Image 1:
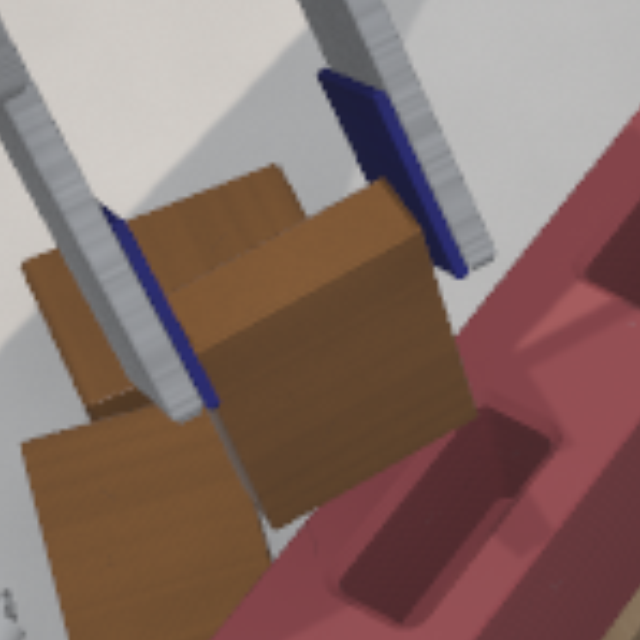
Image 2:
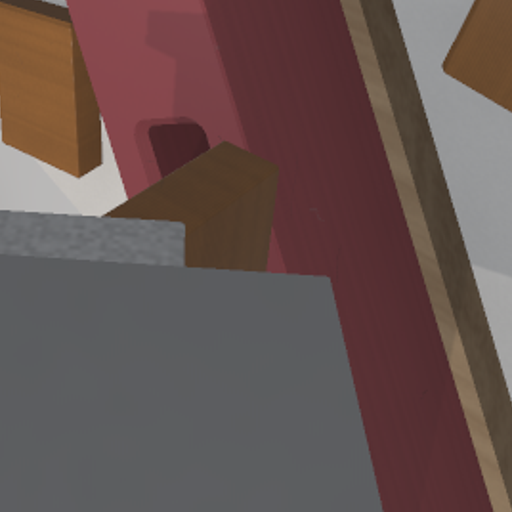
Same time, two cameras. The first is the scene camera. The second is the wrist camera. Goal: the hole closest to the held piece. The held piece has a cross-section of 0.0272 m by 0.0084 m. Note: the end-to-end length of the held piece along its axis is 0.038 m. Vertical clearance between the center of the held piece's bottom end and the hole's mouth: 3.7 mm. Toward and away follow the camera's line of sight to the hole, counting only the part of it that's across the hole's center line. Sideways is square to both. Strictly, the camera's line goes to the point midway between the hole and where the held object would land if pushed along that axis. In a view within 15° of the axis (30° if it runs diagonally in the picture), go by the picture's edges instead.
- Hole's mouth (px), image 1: (444, 506)
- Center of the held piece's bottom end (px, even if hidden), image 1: (361, 451)
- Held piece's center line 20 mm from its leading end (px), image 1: (325, 358)
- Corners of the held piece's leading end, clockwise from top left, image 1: (247, 485), (443, 375), (474, 418), (277, 530)
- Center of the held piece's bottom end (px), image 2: (243, 243)
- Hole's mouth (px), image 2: (197, 228)
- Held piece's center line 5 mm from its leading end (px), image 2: (220, 261)
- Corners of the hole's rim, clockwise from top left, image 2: (139, 129), (195, 126), (259, 333), (199, 323)
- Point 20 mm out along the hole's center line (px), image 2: (100, 307)
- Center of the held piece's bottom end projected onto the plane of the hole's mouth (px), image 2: (258, 229)
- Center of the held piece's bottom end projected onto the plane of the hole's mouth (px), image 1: (366, 469)

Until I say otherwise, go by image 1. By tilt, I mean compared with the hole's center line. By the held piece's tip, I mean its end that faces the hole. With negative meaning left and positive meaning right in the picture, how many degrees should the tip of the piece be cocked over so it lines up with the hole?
-2°

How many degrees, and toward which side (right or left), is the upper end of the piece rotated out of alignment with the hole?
2° to the left

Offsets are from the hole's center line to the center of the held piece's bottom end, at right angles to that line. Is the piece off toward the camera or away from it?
away

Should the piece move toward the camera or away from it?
toward

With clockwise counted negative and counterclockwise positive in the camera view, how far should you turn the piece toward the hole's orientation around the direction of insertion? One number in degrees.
+25°

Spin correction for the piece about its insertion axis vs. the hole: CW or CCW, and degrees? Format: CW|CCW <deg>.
CCW 25

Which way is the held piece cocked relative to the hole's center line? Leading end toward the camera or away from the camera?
Away

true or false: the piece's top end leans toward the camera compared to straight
true
